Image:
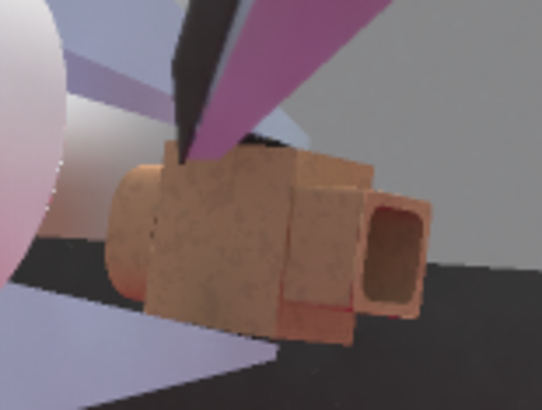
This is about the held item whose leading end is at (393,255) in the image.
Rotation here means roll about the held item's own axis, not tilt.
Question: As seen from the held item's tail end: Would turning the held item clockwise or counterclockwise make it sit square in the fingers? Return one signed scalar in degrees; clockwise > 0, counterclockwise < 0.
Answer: -4.4
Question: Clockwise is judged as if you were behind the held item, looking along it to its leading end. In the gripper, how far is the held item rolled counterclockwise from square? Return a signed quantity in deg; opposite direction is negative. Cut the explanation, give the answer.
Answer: -4.4
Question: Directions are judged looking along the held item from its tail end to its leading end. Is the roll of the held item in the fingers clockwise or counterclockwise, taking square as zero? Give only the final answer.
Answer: clockwise
